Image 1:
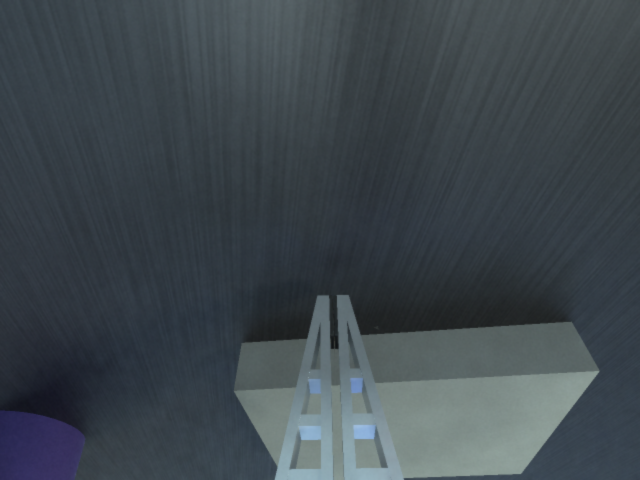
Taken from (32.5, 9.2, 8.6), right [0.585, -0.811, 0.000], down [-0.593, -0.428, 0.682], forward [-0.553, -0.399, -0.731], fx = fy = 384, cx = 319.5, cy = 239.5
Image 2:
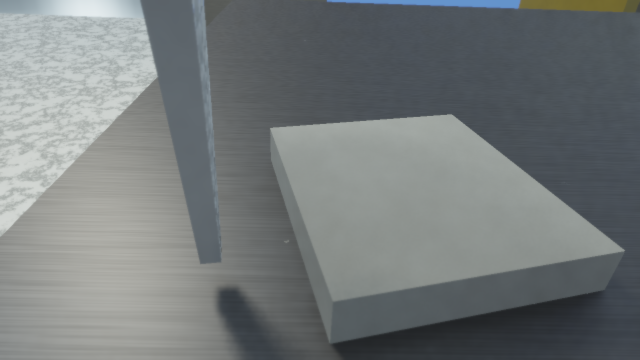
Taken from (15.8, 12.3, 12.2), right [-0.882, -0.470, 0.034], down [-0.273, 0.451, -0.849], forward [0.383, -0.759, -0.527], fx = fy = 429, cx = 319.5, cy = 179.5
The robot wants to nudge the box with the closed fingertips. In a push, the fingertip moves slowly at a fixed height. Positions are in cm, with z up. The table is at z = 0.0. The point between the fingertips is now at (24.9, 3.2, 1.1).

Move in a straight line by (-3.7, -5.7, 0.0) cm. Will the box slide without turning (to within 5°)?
Yes.

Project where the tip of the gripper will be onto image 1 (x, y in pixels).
(387, 394)

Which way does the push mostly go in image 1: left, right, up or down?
down

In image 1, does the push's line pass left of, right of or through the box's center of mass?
Through it

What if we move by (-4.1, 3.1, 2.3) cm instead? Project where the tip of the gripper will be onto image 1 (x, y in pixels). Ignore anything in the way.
(169, 395)
